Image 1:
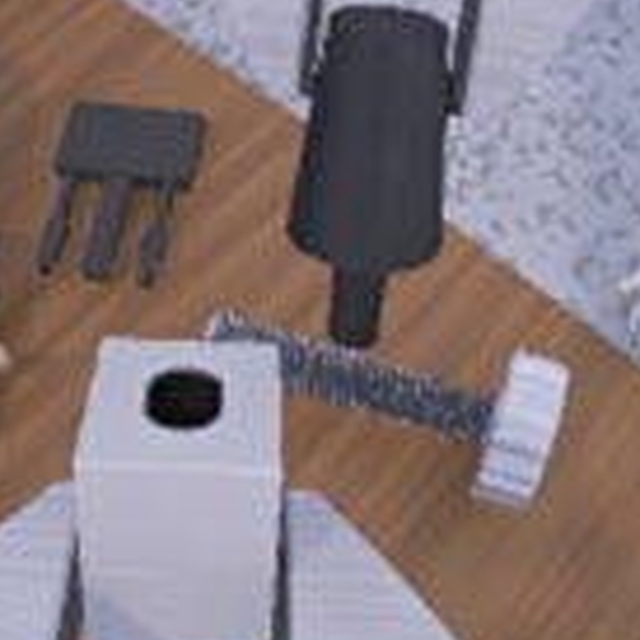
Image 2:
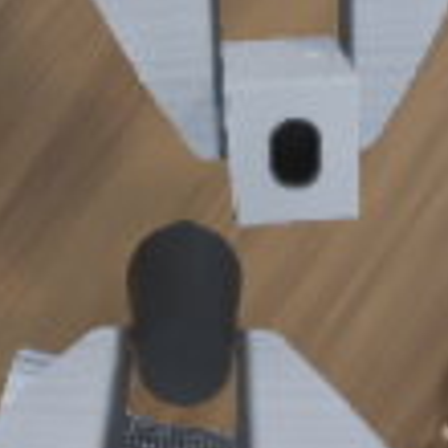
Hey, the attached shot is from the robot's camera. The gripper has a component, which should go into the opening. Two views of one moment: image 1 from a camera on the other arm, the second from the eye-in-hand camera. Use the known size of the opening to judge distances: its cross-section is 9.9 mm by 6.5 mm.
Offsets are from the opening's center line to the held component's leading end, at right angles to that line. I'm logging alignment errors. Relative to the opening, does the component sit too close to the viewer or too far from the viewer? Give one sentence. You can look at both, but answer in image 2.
It sits too far from the viewer.
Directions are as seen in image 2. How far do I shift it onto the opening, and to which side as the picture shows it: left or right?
17.4 mm to the right
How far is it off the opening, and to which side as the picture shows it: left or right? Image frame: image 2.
17.4 mm to the left
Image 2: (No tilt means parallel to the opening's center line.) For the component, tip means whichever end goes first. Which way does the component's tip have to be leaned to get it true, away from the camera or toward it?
Toward
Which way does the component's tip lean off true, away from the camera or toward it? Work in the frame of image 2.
Away
